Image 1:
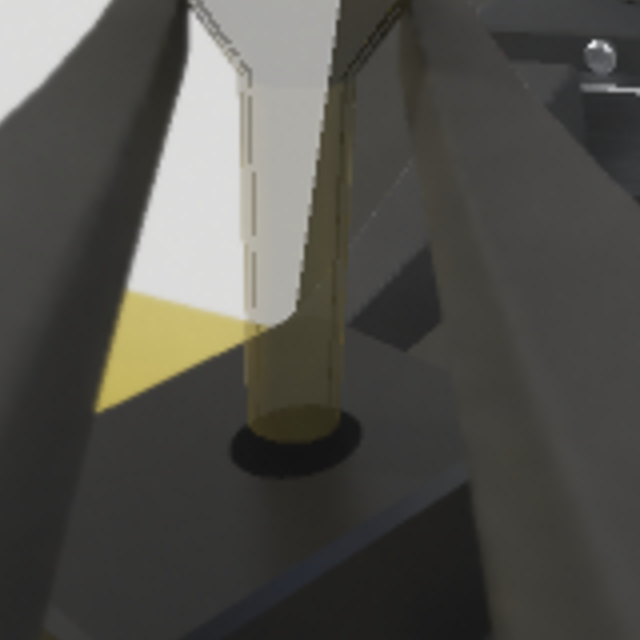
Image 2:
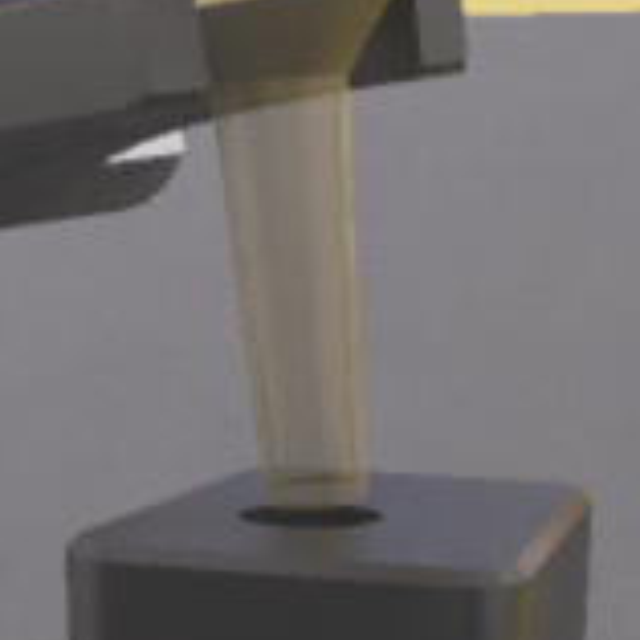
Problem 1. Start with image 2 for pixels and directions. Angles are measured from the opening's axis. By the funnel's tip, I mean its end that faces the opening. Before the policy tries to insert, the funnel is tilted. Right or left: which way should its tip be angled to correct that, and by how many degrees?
Left, 5 degrees
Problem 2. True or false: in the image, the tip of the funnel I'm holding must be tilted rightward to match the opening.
False
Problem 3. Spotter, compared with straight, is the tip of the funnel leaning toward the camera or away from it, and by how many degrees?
Away from the camera, 6°
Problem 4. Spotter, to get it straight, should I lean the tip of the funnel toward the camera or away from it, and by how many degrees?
Toward the camera, 6°
